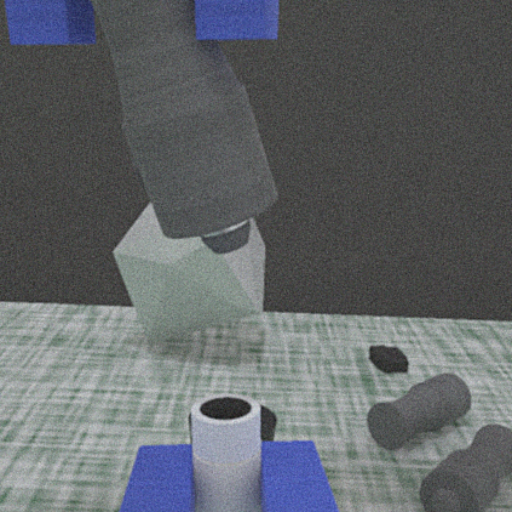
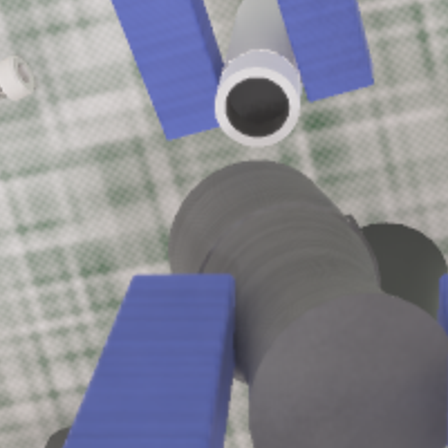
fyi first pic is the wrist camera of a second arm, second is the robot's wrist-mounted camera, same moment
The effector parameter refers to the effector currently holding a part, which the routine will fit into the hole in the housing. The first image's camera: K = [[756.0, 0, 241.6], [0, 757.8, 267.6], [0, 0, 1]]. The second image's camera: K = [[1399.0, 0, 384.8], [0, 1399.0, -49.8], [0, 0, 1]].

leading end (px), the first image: (231, 246)
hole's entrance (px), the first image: (225, 408)
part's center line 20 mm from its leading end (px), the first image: (187, 119)
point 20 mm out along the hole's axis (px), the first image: (222, 283)
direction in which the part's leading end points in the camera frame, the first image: [0.30, 0.90, 0.32]
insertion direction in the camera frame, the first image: [0.02, 0.96, 0.26]
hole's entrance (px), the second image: (257, 107)
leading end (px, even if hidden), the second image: (243, 228)
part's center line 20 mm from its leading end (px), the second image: (283, 288)
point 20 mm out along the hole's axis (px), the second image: (246, 172)
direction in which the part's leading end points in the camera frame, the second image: [-0.29, -0.10, 0.95]
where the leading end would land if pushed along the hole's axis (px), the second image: (256, 142)
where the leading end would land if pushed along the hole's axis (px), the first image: (234, 395)
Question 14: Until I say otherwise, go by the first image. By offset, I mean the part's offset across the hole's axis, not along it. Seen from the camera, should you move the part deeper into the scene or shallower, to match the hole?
Shallower
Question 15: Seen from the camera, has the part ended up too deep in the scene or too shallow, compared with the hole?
Too deep
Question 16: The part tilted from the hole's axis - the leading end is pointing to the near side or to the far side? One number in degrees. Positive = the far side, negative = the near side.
4
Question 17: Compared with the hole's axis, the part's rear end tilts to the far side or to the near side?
near side
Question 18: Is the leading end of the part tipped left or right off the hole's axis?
right
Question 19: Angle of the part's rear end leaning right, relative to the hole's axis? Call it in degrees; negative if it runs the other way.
-17
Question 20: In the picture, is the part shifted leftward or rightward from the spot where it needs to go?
It's shifted rightward.
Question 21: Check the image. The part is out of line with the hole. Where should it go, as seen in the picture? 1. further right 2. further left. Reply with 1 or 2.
2
